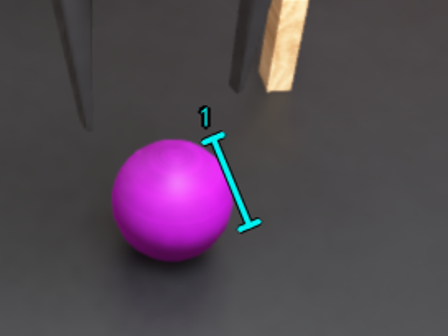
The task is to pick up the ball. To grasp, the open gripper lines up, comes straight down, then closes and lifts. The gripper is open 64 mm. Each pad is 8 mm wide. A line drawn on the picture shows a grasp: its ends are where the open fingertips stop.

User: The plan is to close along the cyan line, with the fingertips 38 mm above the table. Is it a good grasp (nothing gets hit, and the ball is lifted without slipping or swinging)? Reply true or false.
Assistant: false
